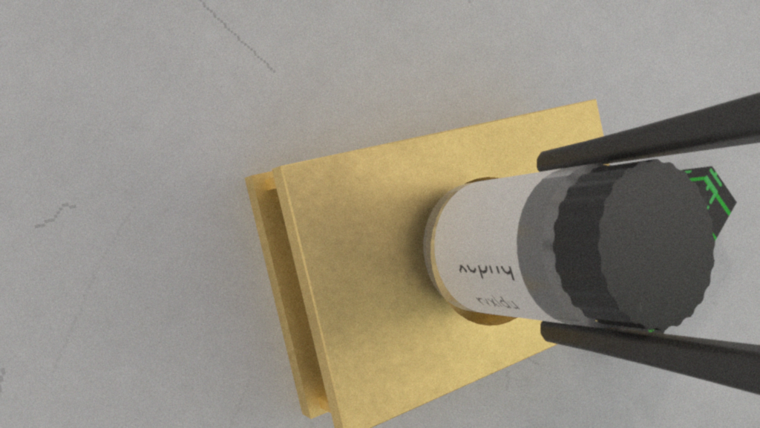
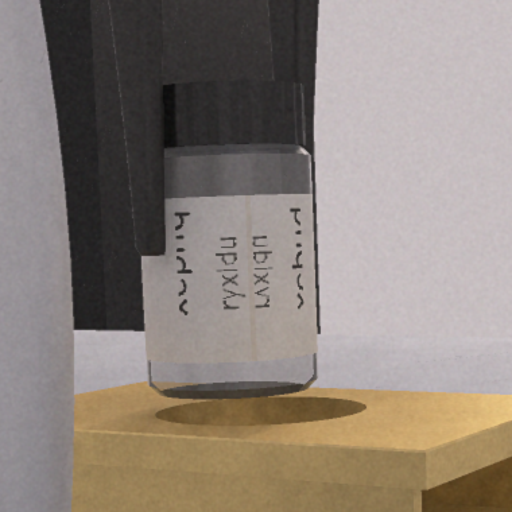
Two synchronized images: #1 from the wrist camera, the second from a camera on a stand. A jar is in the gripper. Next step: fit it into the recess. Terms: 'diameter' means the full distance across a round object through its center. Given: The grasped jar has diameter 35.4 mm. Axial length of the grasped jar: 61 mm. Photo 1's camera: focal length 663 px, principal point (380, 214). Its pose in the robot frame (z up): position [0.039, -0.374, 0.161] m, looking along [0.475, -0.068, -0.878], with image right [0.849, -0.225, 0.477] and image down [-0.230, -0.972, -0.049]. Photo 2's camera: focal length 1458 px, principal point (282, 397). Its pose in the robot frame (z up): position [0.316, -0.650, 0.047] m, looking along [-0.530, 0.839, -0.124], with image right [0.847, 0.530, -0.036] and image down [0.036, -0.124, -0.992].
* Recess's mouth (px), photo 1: (493, 250)
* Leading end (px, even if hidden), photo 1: (473, 246)
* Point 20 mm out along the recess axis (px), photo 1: (540, 250)
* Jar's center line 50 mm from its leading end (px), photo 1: (614, 244)
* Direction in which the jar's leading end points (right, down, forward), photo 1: [-0.47, 0.05, 0.88]
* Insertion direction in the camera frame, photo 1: [-0.48, 0.05, 0.88]
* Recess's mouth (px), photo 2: (260, 410)
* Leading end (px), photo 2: (233, 389)
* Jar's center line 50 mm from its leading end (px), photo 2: (223, 146)
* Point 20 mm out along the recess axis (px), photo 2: (257, 311)
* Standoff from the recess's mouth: 3 mm
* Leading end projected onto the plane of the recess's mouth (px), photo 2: (234, 406)
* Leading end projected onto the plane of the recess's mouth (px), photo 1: (466, 246)
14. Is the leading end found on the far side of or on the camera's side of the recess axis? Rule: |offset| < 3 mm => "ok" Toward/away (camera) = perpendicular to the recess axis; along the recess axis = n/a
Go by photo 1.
Camera's side
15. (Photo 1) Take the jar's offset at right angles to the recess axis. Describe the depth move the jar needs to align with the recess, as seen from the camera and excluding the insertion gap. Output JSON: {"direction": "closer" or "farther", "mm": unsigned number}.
{"direction": "farther", "mm": 9}
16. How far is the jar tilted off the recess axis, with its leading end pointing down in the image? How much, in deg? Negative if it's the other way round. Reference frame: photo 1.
0
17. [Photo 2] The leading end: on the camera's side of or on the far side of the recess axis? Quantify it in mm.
Far side, 8 mm
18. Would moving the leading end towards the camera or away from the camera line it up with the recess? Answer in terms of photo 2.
Towards
